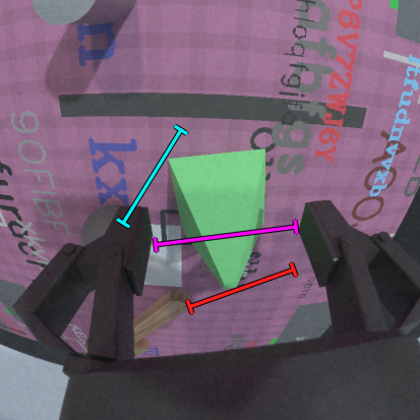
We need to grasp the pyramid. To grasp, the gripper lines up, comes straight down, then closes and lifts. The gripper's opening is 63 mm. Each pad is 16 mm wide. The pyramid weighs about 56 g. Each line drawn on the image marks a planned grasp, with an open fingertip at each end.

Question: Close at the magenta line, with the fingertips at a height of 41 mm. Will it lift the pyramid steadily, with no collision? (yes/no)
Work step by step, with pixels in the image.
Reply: Open fingertips: (155, 244) and (295, 226)
Way in: clear.
The fingers overlap it by 21 mm from their tips.
Width at the pads: 20 mm
Once gripped, the pads press on it about 20° from head-on.
Weight: about 56 g
Center of mass: (222, 213), 5 mm horizontally from the middle of where it's gripped
The pads can hold that.
Answer: yes
